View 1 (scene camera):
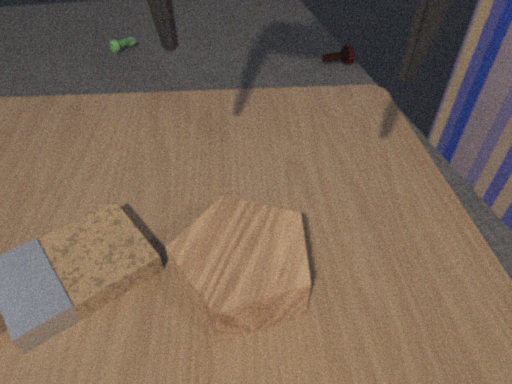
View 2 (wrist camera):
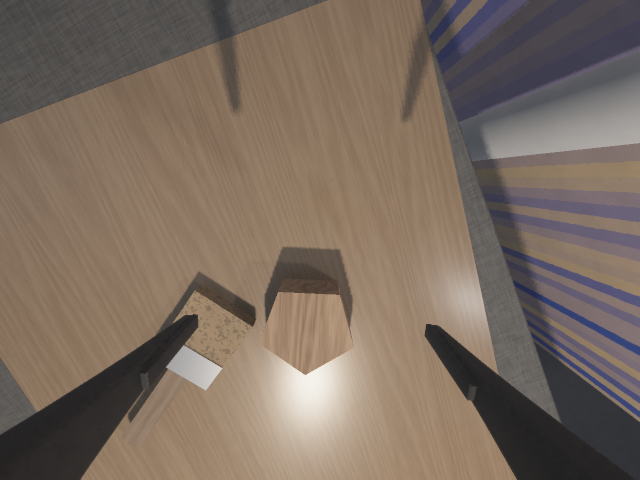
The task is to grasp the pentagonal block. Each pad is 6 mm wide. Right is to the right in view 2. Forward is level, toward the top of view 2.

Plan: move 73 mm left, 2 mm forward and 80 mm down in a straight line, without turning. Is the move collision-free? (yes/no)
yes
